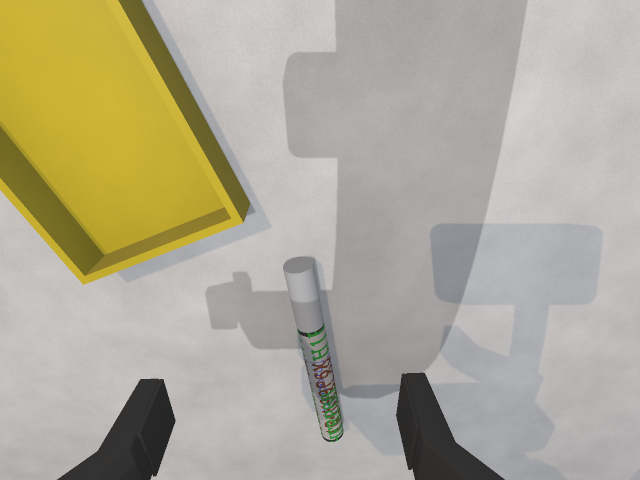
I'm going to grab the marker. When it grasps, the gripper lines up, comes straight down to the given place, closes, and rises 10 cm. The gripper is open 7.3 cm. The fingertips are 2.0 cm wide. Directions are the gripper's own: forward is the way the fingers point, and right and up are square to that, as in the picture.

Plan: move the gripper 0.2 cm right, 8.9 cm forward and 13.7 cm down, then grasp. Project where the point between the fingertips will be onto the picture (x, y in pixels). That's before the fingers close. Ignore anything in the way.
[304, 422]

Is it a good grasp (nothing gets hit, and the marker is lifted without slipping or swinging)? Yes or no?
Yes
